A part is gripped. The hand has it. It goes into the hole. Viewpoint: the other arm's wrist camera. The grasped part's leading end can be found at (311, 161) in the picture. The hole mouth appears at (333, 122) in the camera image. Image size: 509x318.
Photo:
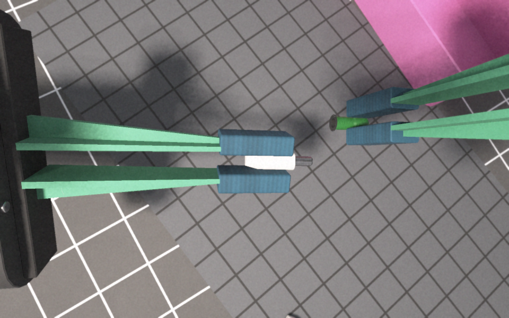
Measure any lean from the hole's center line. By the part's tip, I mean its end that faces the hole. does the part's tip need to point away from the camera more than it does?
yes
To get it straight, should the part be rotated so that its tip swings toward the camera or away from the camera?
Away from the camera
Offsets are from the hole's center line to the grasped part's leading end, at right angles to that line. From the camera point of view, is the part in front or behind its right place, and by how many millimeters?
In front, 15.7 mm
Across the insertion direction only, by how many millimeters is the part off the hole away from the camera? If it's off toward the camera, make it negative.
-15.7 mm
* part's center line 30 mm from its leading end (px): (259, 160)
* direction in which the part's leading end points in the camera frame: [0.99, 0.03, 0.14]
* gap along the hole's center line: 20.8 mm
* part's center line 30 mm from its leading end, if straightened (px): (260, 161)
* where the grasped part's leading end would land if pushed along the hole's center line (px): (344, 161)
